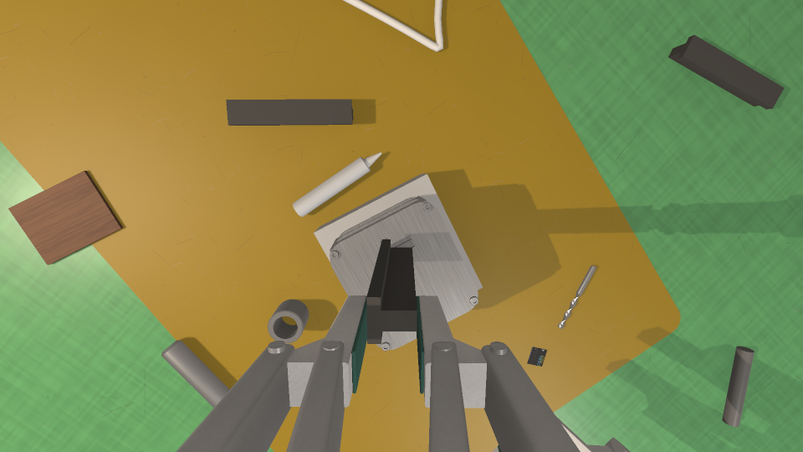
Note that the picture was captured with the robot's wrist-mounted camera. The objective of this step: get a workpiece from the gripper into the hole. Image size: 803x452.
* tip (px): (397, 253)
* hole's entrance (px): (399, 247)
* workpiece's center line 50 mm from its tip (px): (395, 281)
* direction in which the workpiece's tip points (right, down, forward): [0.01, -0.19, 0.98]
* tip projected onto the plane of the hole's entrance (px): (395, 249)

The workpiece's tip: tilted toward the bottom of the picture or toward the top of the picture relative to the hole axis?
up

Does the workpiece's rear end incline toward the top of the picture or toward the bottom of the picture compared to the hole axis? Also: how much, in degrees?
down, 2.5 degrees

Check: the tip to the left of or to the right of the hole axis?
left

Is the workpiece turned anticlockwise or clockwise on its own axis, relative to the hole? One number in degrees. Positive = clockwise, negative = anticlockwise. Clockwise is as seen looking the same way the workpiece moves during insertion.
+27.0

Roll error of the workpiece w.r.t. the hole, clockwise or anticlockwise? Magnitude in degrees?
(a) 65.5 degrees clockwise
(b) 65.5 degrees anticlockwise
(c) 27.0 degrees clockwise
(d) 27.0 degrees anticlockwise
c

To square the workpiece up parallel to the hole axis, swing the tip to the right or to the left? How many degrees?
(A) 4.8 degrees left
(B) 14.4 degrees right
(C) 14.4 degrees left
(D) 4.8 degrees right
A

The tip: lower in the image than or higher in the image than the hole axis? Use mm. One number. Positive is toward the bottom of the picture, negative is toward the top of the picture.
+1.3
